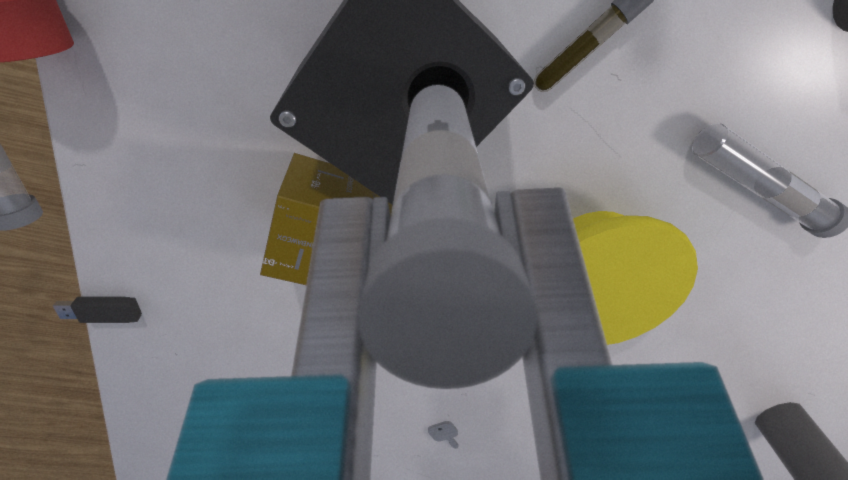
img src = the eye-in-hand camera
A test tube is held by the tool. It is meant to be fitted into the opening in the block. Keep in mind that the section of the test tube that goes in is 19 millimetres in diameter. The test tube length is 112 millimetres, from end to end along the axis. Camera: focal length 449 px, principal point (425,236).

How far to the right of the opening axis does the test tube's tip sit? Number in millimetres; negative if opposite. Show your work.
Leading end at (437,113), opening at (438,99)
Gap along the axis ≈ 10.3 mm
Pushed straight in, it lands at (435,102)
Its miss has a component of 4.3 px to the left
Scale that way ≈ 2.77 px/mm
Offset = 4.3 / 2.77 = 1.6 mm
Answer: -1.6

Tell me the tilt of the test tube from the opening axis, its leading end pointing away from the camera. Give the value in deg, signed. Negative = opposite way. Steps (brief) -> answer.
Leading end at (437,113)
50 mm back along its center line: (439,162)
If it were straight, that would be at (454,183)
The difference has a component of 23.7 px nearer to the camera
At about 3.52 px/mm, that's 23.7 / 3.52 = 6.7 mm
Its rear end leans asin(6.7 / 50) = 8° that way, so its leading end points further from the camera
Answer: 8

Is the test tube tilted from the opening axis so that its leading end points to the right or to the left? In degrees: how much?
3 degrees right

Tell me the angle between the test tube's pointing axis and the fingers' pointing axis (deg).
24

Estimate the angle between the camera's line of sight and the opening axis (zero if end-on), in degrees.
20
